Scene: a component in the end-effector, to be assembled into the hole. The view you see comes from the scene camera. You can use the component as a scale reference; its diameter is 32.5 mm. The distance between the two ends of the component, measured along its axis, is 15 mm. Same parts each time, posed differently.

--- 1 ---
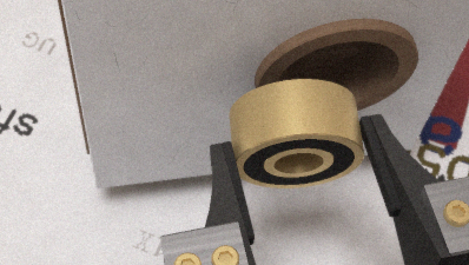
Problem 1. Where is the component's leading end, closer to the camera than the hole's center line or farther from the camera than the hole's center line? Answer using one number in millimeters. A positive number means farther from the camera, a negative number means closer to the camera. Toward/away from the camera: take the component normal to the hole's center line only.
-4.0
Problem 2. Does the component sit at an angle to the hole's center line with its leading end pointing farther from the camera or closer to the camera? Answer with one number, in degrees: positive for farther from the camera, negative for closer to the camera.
-1
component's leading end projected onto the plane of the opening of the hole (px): (285,83)

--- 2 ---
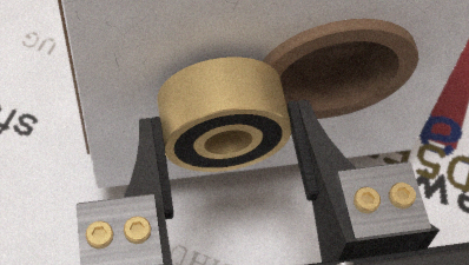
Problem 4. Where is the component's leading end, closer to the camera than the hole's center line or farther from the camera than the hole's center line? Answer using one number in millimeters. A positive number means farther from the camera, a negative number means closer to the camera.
-6.6
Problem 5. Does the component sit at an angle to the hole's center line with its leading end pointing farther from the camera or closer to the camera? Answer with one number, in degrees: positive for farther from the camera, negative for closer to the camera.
0
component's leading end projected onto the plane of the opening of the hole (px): (219,92)

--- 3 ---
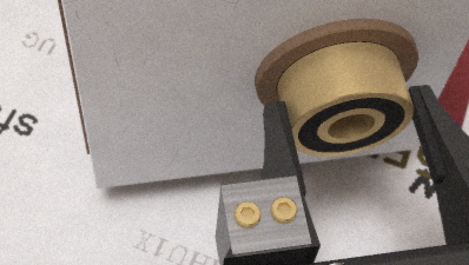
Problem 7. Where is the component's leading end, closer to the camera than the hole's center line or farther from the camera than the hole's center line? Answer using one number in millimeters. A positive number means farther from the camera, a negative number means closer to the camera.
-0.1
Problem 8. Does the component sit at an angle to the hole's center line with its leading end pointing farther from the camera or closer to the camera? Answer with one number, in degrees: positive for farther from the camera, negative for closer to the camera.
0
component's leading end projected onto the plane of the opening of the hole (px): (337,77)
